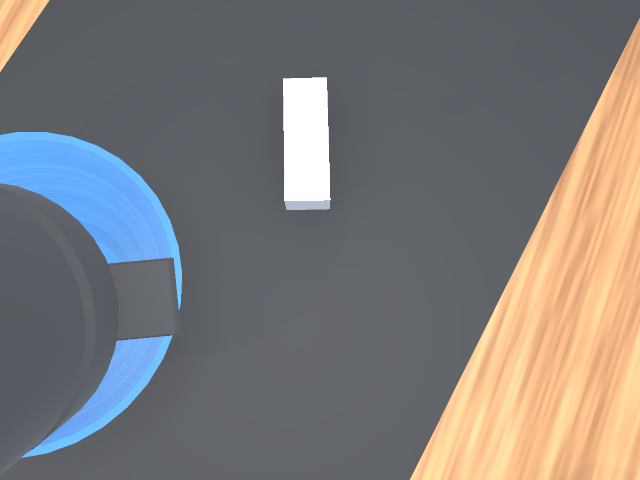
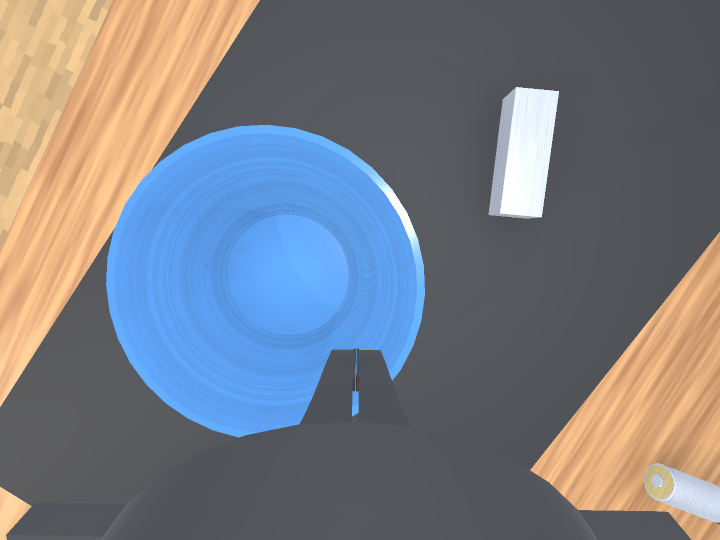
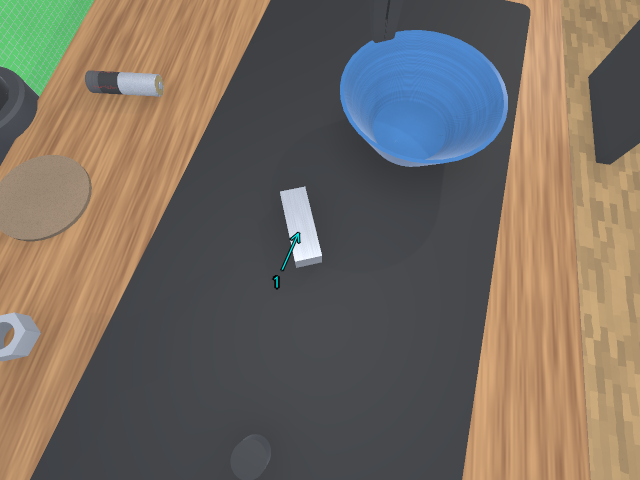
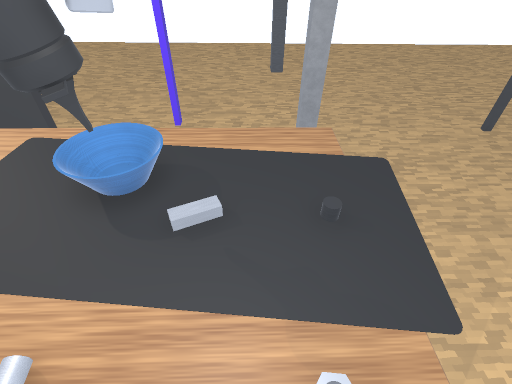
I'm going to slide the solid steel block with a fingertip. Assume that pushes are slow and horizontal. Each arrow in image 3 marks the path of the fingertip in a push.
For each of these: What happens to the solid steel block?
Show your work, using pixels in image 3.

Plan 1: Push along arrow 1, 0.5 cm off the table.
Center of mass: [300, 226]
Path: [282, 269] to [298, 233]
The line of the push goes through the center of mass.
The fingertip meets that side 56° from head-on, so it slides along it, and the force ends up right of the center of mass.
That turns it counterclockwise.
Answer: It slides, and turns counterclockwise by about 20° (seen from above).
